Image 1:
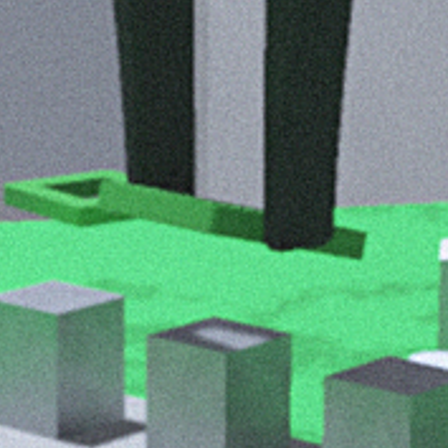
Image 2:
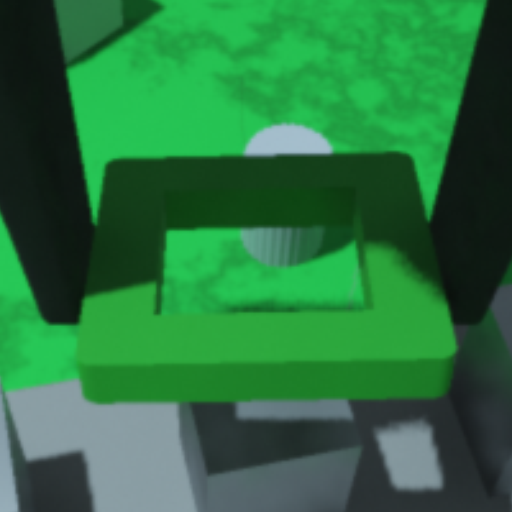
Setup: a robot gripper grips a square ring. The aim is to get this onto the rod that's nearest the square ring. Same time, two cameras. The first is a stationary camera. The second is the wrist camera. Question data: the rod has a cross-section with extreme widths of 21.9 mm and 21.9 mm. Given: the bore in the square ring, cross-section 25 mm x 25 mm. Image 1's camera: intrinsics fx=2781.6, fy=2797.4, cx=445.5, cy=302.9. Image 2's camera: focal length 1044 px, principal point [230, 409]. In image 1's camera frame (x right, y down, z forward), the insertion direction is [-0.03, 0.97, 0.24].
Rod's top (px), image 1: [219, 334]
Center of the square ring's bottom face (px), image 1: [229, 235]
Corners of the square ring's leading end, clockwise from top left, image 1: [92, 208], [245, 234], [366, 261], [211, 235]
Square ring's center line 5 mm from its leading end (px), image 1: [233, 211]
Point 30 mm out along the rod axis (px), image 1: [221, 193]
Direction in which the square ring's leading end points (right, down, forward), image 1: [-0.19, 0.98, 0.04]
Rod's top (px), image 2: [266, 393]
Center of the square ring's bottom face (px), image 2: [261, 286]
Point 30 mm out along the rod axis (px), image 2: [279, 261]
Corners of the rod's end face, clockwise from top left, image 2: [175, 344], [320, 318], [362, 445], [207, 476]
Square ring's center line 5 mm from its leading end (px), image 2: [261, 254]
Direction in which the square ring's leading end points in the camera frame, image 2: [0.03, 0.70, 0.71]
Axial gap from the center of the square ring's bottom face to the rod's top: 0.0206 m
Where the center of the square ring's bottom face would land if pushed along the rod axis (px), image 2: [255, 373]
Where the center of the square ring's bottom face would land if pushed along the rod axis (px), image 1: [227, 330]

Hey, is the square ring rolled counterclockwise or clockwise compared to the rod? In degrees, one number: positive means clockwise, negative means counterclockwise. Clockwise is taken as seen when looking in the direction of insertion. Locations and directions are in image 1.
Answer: 13.0

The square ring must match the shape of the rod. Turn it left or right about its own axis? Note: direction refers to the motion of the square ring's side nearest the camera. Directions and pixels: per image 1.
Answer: Right

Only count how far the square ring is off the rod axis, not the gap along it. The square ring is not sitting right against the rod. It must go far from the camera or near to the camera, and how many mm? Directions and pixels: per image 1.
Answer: Near to the camera, by 3.3 mm.

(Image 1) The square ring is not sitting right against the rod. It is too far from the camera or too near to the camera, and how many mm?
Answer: Too far from the camera, by 3.3 mm.

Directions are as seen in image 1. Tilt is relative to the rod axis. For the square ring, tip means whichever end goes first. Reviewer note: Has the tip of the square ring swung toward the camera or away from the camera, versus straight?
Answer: The tip has swung 11.2° toward the camera.
